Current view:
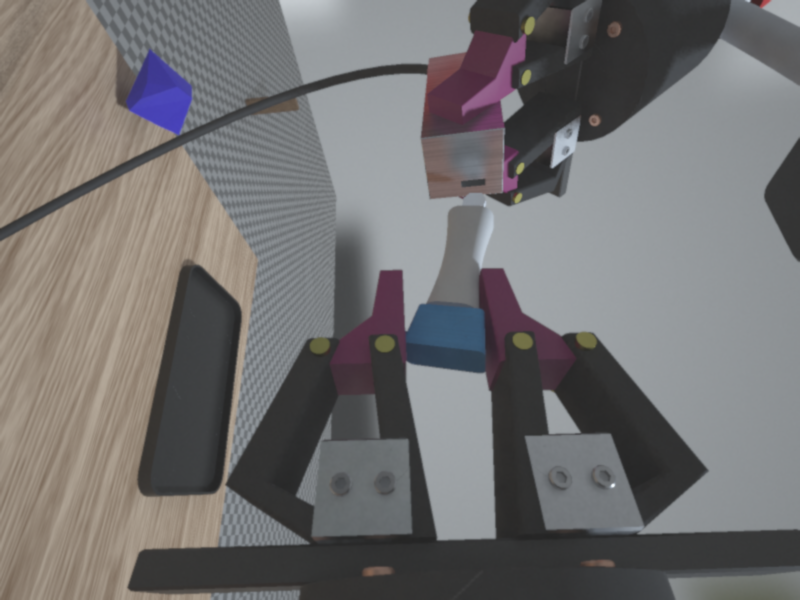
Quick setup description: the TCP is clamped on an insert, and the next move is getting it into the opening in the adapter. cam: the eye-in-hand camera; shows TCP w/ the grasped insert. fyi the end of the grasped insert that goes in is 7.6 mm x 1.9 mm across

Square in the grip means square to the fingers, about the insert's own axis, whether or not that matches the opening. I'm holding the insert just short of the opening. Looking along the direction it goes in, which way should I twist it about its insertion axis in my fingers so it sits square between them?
Clockwise
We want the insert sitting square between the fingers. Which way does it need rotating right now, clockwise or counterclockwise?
It needs rotating clockwise, by 11°.
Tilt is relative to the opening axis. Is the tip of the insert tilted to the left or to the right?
The tip is tilted to the right.
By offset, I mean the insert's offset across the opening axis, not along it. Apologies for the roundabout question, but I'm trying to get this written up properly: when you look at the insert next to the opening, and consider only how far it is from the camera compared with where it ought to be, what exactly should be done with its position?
Move it closer to the camera
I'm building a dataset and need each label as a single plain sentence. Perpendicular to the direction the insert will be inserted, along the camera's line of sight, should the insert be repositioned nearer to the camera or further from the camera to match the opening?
It should be repositioned nearer to the camera.
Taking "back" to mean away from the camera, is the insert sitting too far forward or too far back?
too far back
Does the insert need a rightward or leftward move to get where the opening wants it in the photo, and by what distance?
Leftward, 0.8 mm
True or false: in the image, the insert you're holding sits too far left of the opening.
False
